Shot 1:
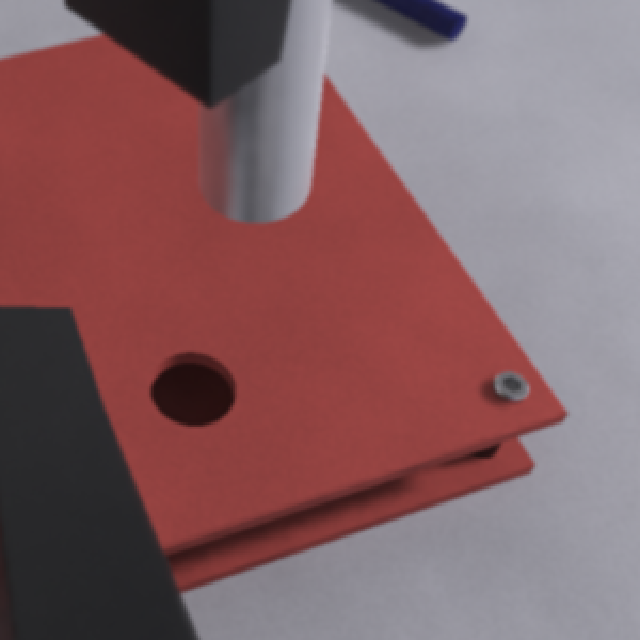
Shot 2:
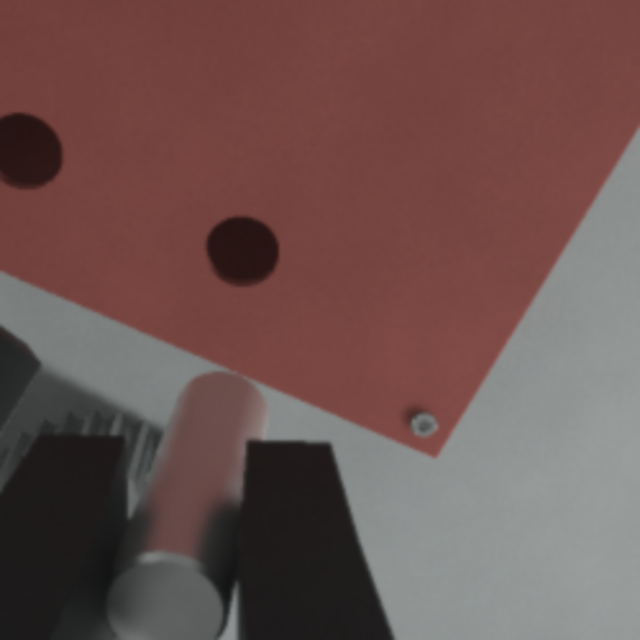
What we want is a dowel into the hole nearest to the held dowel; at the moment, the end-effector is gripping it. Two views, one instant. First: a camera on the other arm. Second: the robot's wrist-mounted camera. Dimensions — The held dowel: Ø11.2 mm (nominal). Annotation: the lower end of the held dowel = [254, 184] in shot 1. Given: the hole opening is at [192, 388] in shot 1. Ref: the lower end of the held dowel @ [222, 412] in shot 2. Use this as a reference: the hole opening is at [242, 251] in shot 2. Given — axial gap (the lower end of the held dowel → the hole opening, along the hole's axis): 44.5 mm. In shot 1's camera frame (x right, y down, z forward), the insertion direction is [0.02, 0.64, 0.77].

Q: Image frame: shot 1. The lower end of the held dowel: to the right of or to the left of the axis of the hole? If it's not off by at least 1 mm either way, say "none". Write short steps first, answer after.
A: Tip at [254, 184], hole at [192, 388]
Gap along the axis ≈ 44.5 mm
Pushed straight in, it lands at [218, 409]
Its miss has a component of 28.2 px to the right
Scale that way ≈ 7.59 px/mm
Offset = 28.2 / 7.59 = 3.7 mm
Answer: Right
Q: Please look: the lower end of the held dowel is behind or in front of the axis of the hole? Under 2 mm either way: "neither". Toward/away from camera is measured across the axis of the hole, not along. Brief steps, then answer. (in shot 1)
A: Shot 1: tip at [254, 184], hole at [192, 388]
Shot 2: tip at [222, 412], hole at [242, 251]
Let g be the gap along the axis, d the offset away from shot 1's camera, and s the offset to the right in shot 1
s ≈ 3.7 mm
In shot 1 it looks 21.2 mm out along the axis: 0.53 g + 0.85 d - 0.02 s = 21.2
In shot 2 it looks 19.4 mm out along the axis: 0.34 g - 0.66 d + 0.67 s = 19.4
Solving: g = 44.5 mm, d = -2.7 mm
Answer: In front
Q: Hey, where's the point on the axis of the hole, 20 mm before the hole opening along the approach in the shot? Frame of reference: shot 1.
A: [203, 301]
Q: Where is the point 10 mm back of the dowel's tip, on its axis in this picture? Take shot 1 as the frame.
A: [258, 113]
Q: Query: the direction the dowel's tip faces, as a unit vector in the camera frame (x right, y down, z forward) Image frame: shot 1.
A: [0.09, 0.64, 0.76]
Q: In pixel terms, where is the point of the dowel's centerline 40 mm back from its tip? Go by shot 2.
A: [165, 606]
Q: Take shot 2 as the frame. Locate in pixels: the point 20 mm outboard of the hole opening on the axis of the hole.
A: [234, 300]
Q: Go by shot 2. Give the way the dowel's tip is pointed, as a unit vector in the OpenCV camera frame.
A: [0.01, -0.38, 0.93]
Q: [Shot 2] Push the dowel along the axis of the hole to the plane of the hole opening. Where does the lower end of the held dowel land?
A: [242, 279]
